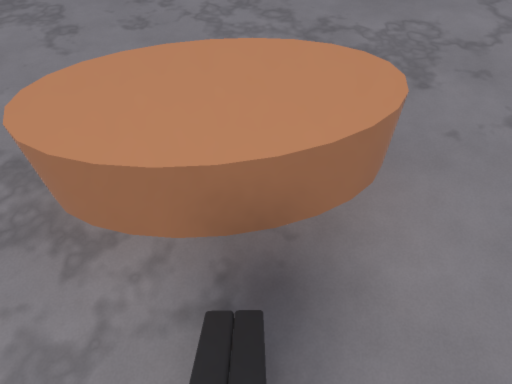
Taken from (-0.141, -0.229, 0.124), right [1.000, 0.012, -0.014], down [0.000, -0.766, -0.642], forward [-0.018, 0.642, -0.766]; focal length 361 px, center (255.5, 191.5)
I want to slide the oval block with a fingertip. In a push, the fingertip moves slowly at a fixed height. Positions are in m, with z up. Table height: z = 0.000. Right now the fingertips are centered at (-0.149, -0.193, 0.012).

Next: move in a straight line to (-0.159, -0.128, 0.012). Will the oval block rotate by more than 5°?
No.

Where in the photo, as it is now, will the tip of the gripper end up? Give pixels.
(219, 179)

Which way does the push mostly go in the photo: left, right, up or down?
up

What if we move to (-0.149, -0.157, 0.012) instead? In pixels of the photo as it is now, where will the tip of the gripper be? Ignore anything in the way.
(240, 239)
